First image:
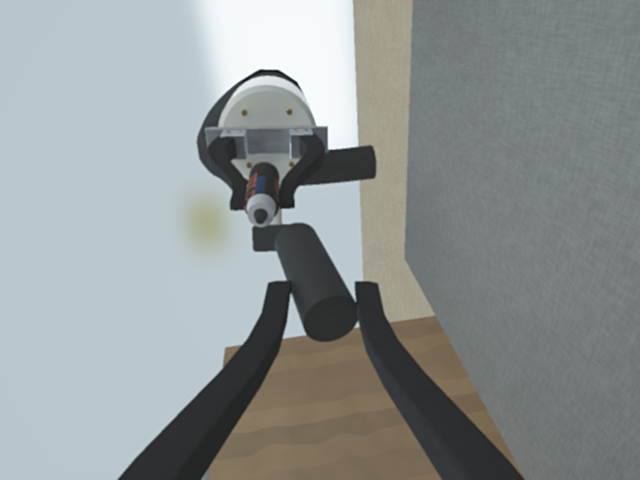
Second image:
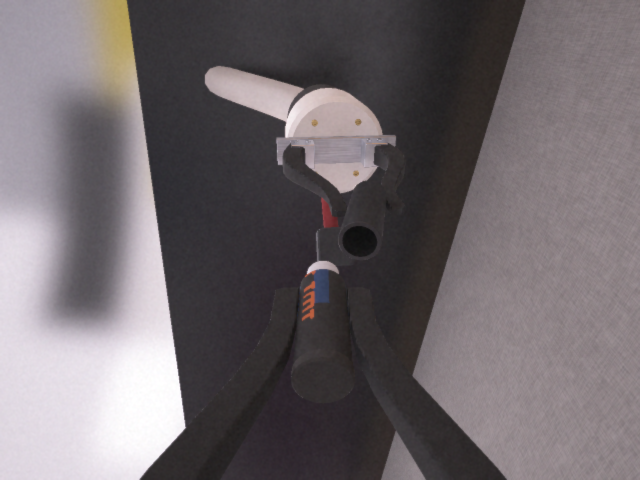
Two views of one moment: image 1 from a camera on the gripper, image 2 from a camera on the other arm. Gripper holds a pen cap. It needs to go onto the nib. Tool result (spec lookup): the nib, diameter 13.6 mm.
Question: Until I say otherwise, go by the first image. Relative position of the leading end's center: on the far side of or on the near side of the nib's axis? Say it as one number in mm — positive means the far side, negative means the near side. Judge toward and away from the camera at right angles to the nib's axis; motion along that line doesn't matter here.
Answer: 3.4

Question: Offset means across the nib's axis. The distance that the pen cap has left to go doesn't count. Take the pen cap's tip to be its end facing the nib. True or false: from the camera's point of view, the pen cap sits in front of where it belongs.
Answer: False

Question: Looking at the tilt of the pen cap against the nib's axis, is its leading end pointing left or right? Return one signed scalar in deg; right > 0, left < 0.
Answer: -10.5

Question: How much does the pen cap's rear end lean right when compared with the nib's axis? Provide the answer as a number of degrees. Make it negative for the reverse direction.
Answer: 10.5
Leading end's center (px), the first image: [296, 241]
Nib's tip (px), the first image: [260, 220]
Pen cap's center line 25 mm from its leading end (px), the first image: [311, 274]
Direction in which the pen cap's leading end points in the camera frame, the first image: [-0.28, -0.49, 0.83]
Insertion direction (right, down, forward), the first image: [-0.10, -0.49, 0.86]
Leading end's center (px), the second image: [359, 241]
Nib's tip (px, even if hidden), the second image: [323, 266]
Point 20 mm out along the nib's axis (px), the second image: [323, 242]
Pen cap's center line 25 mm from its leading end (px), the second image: [364, 217]
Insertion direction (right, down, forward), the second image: [0.00, 0.47, -0.88]
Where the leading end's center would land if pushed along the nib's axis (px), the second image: [362, 257]
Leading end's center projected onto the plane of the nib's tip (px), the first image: [295, 227]
